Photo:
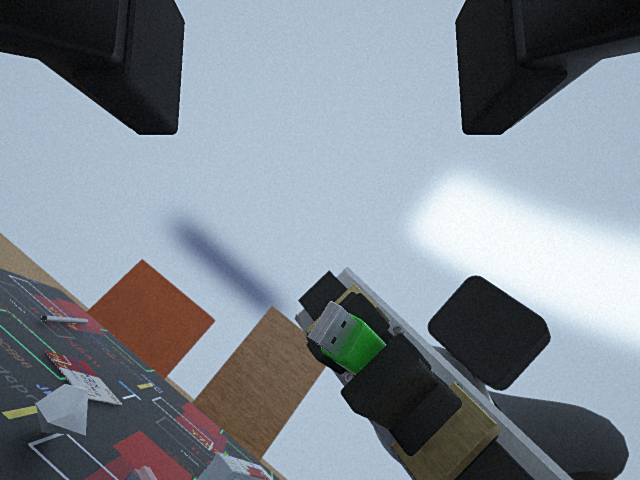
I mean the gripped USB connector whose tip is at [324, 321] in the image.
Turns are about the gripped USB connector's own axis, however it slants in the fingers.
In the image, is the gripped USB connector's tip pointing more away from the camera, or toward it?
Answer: Toward
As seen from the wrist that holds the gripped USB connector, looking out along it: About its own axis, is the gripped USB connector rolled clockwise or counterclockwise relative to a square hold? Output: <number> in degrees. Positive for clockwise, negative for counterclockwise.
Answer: 17
